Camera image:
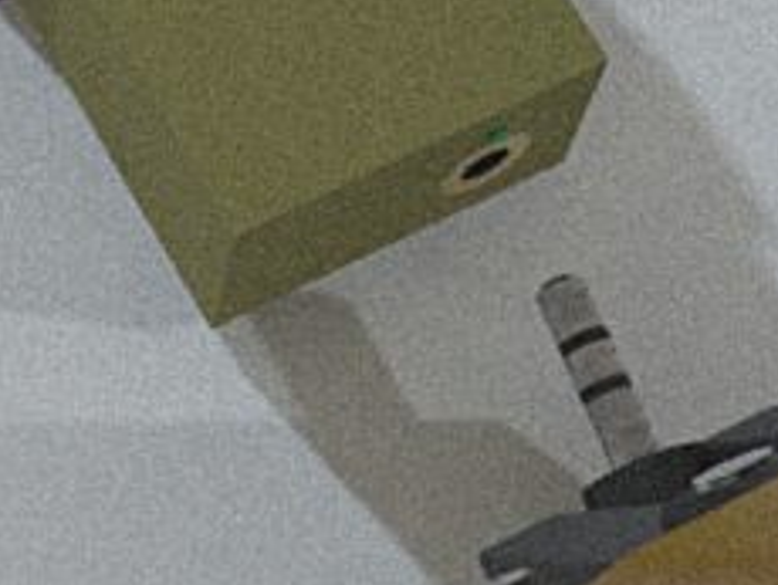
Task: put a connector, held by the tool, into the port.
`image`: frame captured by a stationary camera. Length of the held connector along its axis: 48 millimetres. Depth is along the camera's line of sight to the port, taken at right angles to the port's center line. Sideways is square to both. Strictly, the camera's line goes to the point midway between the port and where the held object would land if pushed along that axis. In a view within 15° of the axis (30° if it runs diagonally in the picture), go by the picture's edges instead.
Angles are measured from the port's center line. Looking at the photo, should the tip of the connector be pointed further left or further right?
It should be pointed further left.

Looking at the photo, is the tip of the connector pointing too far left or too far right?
It's pointing too far right.
